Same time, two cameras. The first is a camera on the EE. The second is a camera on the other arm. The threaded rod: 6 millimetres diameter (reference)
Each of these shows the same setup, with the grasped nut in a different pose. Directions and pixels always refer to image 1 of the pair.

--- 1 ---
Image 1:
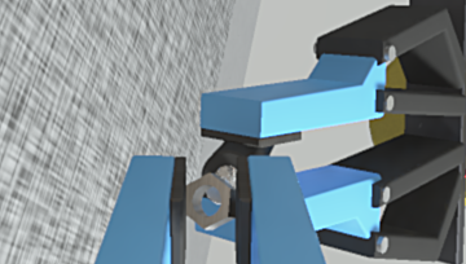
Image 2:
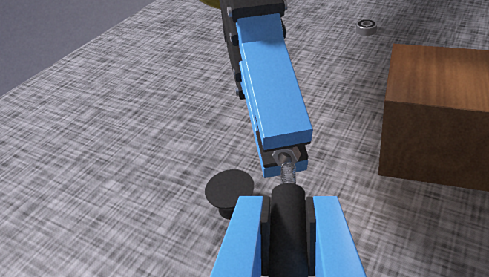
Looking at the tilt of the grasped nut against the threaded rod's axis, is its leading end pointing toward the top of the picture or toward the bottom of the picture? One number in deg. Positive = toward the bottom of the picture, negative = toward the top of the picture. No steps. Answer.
17
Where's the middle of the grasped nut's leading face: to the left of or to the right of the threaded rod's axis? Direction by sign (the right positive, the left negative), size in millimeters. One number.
0
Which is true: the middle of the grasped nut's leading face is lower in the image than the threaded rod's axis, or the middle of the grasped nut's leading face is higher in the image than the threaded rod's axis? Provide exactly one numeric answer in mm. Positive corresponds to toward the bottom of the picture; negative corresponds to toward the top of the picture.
1
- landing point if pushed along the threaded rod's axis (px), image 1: [218, 197]
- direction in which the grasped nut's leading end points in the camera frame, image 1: [0.33, 0.32, 0.89]
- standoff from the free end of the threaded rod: 4 mm

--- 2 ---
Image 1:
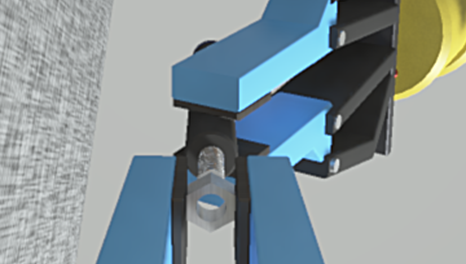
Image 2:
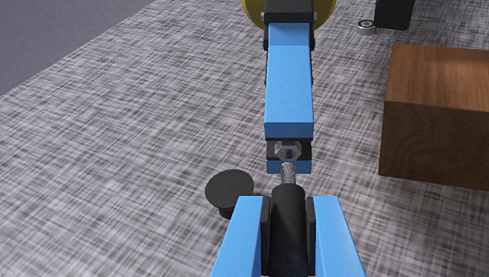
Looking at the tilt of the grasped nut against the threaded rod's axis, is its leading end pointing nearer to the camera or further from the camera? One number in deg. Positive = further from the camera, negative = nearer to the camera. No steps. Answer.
0
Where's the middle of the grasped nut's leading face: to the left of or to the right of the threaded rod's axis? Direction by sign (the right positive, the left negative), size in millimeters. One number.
0
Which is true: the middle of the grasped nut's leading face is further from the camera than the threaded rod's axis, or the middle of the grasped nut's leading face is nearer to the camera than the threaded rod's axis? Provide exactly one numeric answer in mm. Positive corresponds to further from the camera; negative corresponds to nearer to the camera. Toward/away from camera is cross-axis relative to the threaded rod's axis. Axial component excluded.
0
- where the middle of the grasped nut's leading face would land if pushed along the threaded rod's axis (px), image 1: [211, 181]
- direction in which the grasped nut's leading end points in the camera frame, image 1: [-0.01, -0.21, 0.98]
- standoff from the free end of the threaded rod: 6 mm

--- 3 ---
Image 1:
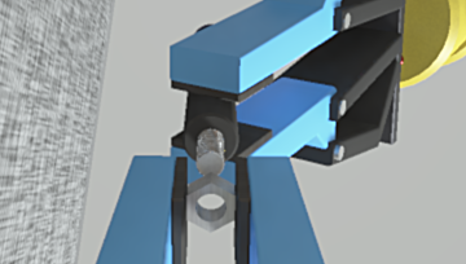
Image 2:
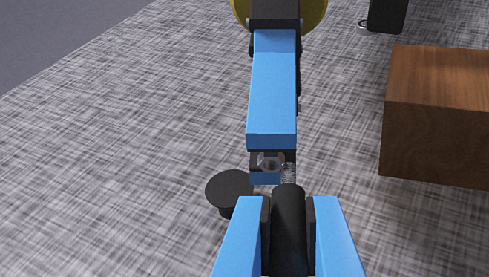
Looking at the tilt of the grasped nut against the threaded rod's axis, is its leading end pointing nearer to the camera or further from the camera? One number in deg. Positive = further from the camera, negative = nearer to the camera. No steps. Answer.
-1
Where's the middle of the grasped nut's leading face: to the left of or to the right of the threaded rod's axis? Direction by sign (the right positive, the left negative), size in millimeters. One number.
0
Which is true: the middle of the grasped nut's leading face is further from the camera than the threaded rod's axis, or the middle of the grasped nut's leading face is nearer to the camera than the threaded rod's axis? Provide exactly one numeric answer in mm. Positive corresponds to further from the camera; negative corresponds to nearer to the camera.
7
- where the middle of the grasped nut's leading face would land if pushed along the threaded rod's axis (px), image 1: [211, 195]
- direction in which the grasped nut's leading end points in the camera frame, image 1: [-0.01, -0.22, 0.97]
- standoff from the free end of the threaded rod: 0 mm

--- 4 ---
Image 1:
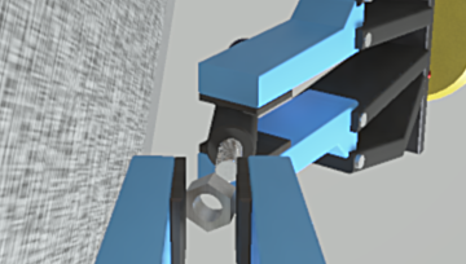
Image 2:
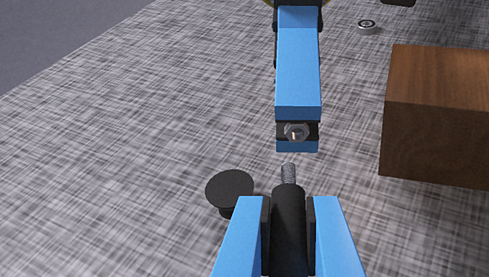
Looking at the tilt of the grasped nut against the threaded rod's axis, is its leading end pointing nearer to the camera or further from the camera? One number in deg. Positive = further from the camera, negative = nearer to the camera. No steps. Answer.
-3
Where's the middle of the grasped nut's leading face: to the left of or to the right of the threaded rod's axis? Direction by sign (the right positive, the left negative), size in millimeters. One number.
-2
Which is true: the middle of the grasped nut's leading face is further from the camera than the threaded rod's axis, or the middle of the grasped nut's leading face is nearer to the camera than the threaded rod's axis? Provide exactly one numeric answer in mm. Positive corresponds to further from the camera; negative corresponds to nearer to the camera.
-4
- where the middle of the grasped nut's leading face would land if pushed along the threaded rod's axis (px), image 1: [221, 156]
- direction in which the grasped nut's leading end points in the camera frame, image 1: [0.26, -0.23, 0.94]
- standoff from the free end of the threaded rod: 19 mm

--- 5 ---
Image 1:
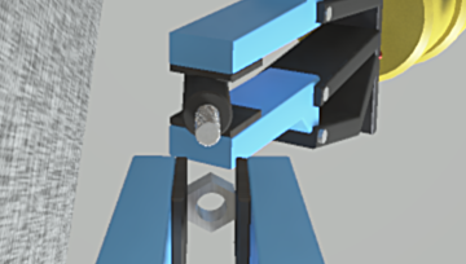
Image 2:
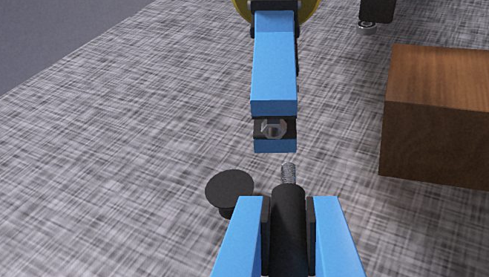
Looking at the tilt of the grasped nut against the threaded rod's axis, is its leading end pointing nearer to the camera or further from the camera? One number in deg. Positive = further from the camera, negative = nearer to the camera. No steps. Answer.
1
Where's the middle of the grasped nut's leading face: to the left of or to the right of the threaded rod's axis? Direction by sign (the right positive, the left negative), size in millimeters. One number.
0
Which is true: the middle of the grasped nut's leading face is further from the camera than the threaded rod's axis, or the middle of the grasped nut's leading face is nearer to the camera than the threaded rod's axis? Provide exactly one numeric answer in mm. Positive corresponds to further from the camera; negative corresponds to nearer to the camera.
6
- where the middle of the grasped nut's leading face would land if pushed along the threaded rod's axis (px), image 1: [208, 159]
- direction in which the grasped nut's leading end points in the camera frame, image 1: [-0.07, -0.17, 0.98]
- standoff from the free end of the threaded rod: 19 mm

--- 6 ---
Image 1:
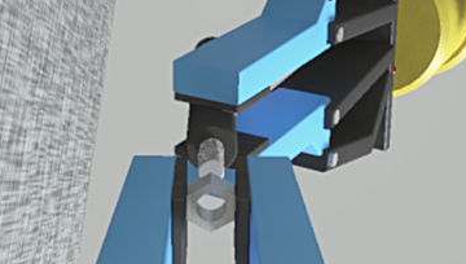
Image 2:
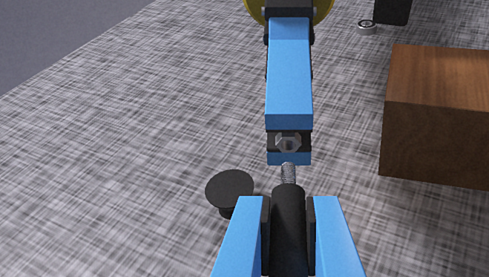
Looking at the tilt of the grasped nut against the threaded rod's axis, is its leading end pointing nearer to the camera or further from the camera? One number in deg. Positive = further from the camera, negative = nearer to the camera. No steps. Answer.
0
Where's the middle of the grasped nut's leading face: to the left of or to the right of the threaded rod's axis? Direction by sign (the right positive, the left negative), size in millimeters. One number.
0
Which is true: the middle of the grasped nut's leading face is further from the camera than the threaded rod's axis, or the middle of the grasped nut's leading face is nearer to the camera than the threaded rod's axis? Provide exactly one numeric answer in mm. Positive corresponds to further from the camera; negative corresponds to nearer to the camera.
0
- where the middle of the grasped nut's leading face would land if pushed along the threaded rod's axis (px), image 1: [211, 172]
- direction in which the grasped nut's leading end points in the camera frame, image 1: [-0.01, -0.21, 0.98]
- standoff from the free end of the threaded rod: 11 mm
